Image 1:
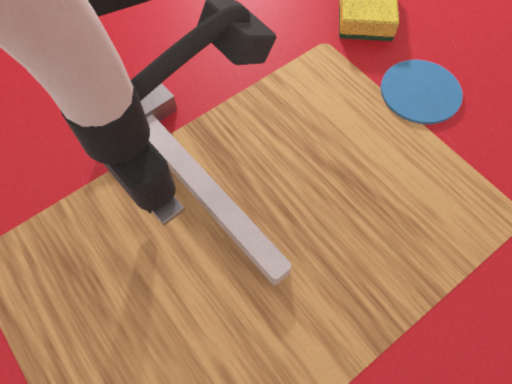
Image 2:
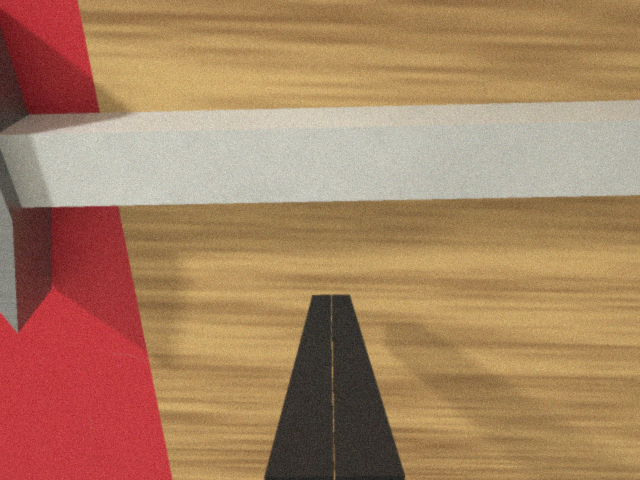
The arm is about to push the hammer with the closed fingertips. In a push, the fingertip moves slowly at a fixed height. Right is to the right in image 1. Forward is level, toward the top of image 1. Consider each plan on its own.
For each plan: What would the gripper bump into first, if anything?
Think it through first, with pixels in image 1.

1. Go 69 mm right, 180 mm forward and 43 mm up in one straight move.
Path of the gripper's tip: (151, 206) to (229, 28)
Height above the table: 14 mm to 56 mm
Nothing is in the way.
Answer: Nothing

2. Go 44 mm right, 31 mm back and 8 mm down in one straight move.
Path of the gripper's tip: (151, 206) to (198, 240)
Height above the table: 14 mm to 6 mm
Nothing is in the way.
Answer: Nothing

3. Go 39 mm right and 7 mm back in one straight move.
Path of the gripper's tip: (151, 206) to (193, 213)
Height above the table: 14 mm to 14 mm
Nothing is in the way.
Answer: Nothing
